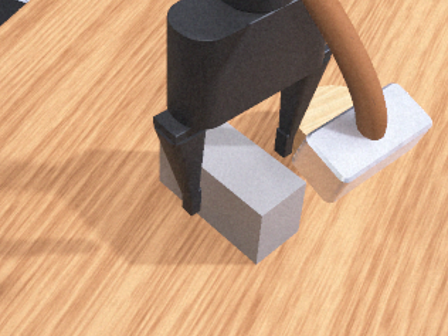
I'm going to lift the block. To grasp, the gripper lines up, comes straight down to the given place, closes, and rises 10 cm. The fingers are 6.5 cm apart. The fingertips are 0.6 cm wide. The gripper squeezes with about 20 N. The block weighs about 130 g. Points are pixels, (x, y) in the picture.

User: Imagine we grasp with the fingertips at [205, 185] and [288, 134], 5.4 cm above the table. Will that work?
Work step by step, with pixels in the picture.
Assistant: Way in: clear.
Between the pads: nothing. They close 0.8 cm short of it.
Answer: No.
